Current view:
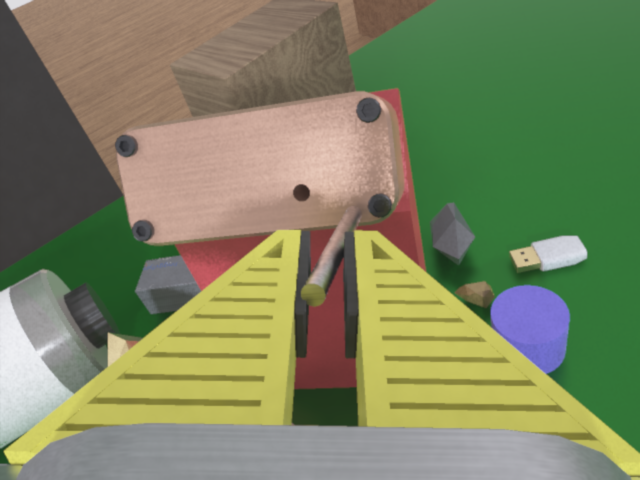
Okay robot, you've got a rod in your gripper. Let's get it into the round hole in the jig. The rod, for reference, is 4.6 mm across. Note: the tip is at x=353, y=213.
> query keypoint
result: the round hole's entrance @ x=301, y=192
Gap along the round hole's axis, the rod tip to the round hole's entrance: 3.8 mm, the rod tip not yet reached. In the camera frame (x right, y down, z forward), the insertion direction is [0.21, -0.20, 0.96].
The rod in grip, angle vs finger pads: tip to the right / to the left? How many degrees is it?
Right, 10°
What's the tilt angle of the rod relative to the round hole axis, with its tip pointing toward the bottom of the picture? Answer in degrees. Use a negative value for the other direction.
-7
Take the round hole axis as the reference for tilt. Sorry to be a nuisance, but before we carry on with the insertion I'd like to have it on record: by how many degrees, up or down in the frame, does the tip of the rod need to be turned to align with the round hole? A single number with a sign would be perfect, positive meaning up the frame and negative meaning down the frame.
-7°
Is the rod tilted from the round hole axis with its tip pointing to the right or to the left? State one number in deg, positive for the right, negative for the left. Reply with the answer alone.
-1
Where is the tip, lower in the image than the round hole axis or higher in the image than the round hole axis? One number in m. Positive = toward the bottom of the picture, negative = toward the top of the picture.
0.0050
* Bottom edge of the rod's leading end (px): x=353, y=221
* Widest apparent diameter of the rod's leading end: 17 px
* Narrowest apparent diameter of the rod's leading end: 16 px
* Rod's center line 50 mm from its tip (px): x=318, y=284
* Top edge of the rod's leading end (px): x=353, y=205
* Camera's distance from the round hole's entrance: 15.9 cm
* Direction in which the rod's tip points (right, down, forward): [0.19, -0.32, 0.93]
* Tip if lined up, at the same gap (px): x=298, y=194
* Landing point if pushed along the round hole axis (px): x=355, y=211
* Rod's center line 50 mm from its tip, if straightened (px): x=313, y=256
